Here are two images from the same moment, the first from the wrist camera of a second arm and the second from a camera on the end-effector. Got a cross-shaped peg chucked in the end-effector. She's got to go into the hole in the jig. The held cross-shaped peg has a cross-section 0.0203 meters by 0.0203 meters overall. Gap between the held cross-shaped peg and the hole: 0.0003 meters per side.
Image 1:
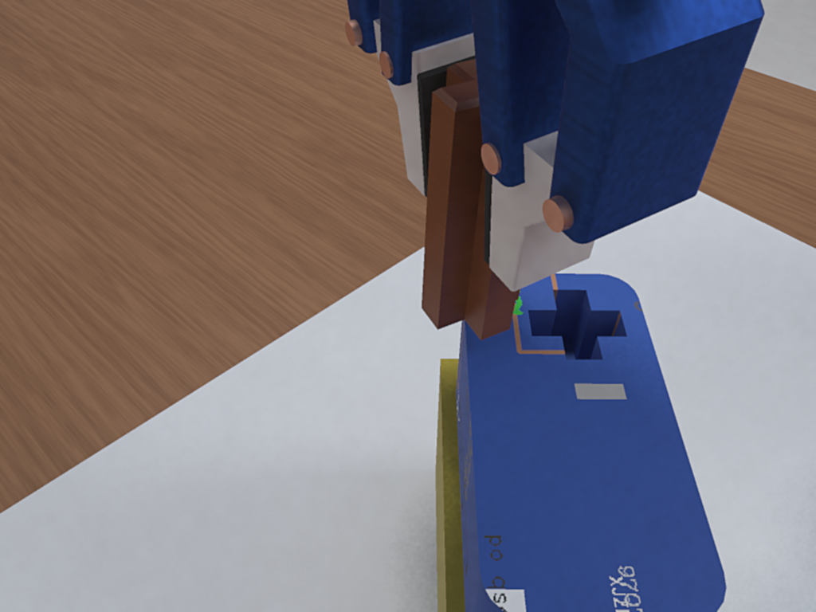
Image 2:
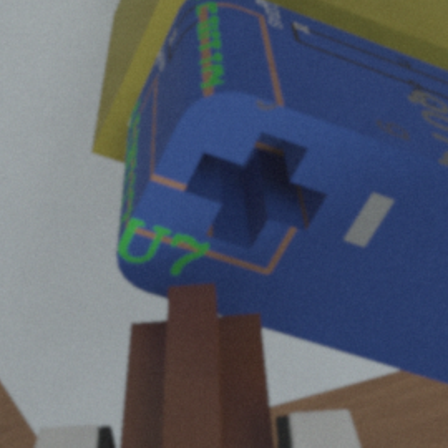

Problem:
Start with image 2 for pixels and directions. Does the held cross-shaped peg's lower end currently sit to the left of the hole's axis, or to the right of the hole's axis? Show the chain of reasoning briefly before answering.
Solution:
Tip at [197, 331], hole at [256, 192]
Gap along the axis ≈ 5.6 mm
Pushed straight in, it lands at [196, 304]
Its miss has a component of 67.6 px to the left
Scale that way ≈ 6.26 px/mm
Offset = 67.6 / 6.26 = 10.8 mm
Final answer: Left

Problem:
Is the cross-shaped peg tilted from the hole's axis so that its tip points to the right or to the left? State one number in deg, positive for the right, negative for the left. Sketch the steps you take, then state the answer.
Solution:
Tip at [197, 331]
10 mm back along its center line: [198, 381]
If it were straight, that would be at [199, 383]
The difference has a component of 0.9 px to the left
At about 6.75 px/mm, that's 0.9 / 6.75 = 0.1 mm
Its back end leans asin(0.1 / 10) = 1° that way, so its tip points to the right
Final answer: +1

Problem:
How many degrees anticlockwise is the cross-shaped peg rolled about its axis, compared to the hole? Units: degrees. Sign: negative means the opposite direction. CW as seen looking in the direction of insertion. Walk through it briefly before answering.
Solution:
Across its tip, its midline runs from [140, 335] to [255, 326]
Matched to the hole, that would run from [143, 313] to [250, 348]
So it's rolled about 28° anticlockwise
Final answer: +28

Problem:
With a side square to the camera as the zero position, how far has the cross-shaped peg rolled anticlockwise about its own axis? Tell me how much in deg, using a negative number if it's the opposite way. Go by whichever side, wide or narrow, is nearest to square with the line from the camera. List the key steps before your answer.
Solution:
Across its tip, its midline runs from [140, 335] to [255, 326]
Square to the camera, that would run from [139, 331] to [255, 330]
So it's rolled about 5° anticlockwise
Final answer: +5

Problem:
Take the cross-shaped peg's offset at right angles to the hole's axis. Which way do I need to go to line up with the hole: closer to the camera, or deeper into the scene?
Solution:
Closer to the camera.

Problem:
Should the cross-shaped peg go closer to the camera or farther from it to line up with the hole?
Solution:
Closer

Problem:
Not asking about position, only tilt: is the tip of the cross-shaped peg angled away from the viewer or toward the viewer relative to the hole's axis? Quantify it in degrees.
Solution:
Away, 2°

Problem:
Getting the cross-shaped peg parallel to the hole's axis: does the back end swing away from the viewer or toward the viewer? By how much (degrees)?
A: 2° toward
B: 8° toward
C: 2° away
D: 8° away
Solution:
C
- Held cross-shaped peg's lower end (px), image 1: [469, 306]
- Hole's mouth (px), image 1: [576, 323]
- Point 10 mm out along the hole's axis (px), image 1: [585, 292]
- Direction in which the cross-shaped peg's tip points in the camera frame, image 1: [-0.02, 0.70, 0.71]
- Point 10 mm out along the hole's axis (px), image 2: [262, 236]
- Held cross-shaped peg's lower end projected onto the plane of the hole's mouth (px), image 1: [468, 323]

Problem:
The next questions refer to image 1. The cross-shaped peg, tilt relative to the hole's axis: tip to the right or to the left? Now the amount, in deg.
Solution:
Left, 1°
